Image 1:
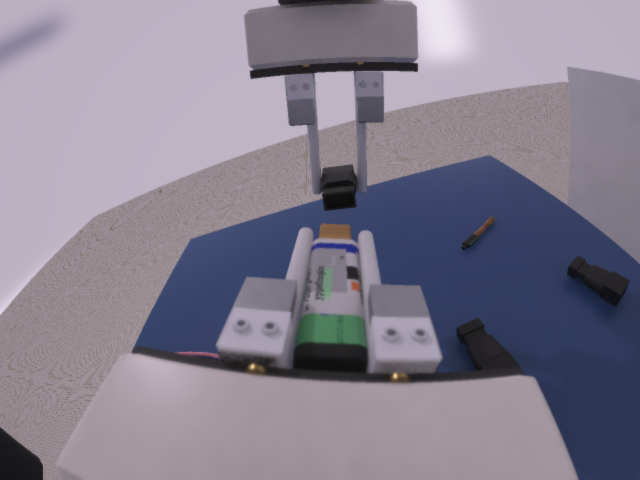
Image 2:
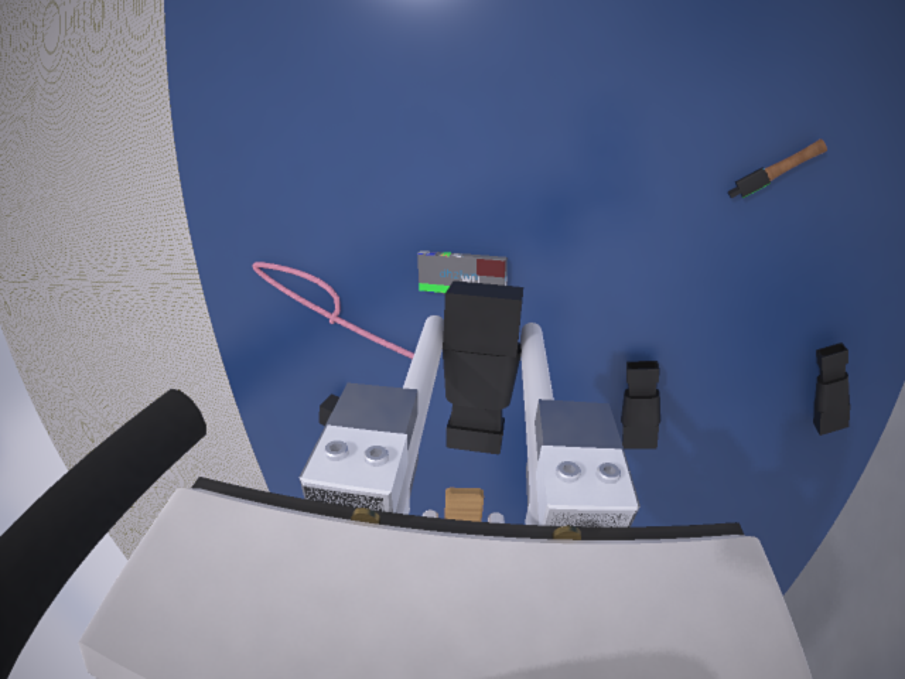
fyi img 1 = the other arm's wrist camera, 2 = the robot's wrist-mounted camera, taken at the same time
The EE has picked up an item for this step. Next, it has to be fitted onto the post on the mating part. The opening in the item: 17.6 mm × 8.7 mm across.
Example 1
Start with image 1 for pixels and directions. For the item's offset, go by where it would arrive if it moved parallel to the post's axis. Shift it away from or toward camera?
Away
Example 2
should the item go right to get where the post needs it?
no
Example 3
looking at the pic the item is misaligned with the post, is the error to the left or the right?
to the right
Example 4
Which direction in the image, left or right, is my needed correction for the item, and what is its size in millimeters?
Left, 2 mm
